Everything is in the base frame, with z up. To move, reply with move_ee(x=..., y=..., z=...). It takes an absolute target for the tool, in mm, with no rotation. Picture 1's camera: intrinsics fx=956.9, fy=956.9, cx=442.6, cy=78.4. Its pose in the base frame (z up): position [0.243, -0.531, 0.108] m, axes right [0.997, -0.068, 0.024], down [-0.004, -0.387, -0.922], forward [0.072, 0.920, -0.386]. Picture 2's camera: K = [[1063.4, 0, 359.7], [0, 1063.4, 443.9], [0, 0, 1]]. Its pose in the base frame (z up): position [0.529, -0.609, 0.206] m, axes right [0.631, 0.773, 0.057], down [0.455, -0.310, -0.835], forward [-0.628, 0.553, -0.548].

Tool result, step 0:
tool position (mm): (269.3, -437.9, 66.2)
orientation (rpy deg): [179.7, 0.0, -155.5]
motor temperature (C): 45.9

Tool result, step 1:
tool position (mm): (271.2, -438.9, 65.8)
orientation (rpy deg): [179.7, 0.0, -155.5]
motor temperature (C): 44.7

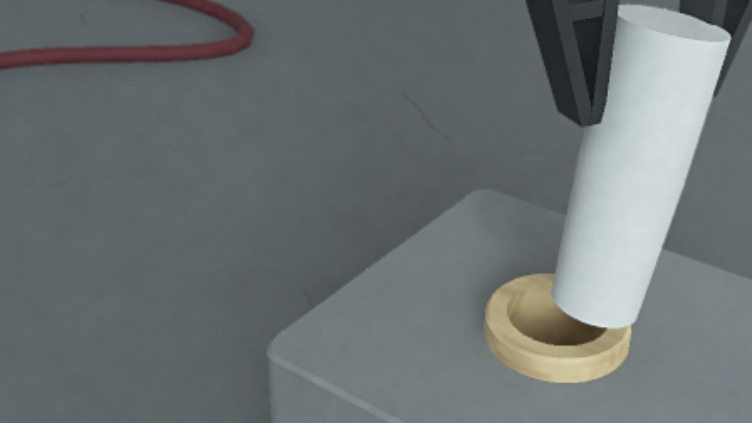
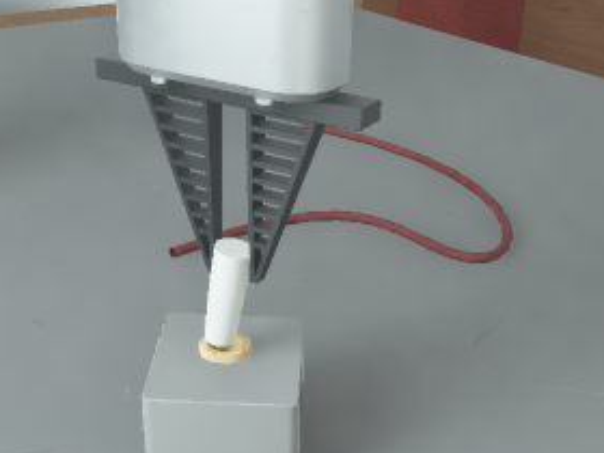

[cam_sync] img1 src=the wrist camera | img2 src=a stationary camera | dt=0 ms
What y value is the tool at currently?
-438.9
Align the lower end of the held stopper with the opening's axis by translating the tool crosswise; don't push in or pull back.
move_ee(x=268.1, y=-434.9, z=65.8)
